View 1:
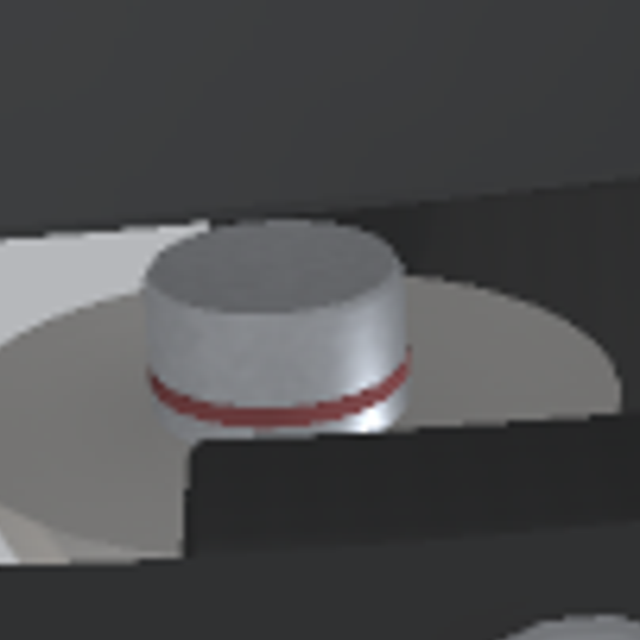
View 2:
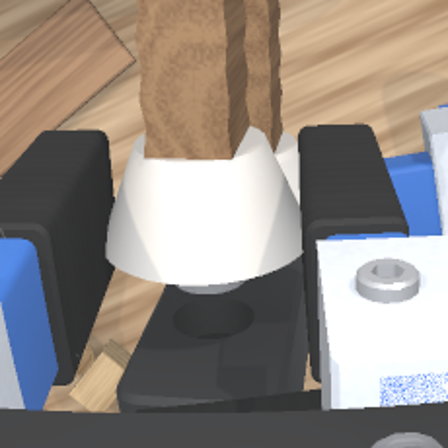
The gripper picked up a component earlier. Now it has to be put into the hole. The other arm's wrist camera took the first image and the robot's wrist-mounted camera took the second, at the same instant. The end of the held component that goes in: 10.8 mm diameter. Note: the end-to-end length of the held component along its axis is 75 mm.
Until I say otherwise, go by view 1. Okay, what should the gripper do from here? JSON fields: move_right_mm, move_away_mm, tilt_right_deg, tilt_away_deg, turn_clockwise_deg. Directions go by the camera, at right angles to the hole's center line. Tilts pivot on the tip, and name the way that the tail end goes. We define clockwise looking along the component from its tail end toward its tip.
{"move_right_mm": 0.2, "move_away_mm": 0.0, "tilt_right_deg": 0, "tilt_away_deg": 0, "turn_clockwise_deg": 0}
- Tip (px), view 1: (272, 265)
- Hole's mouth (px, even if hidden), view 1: (267, 121)
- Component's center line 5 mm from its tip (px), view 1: (279, 372)
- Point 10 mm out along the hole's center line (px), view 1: (282, 341)
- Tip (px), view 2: (210, 276)
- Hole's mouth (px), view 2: (213, 317)
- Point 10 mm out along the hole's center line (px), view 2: (207, 254)
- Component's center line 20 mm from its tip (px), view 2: (199, 138)
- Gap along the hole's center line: 6 mm
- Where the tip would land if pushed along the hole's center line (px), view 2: (213, 316)
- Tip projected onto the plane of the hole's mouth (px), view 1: (261, 121)

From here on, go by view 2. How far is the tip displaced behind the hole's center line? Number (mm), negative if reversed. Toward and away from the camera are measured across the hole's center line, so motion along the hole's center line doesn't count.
0
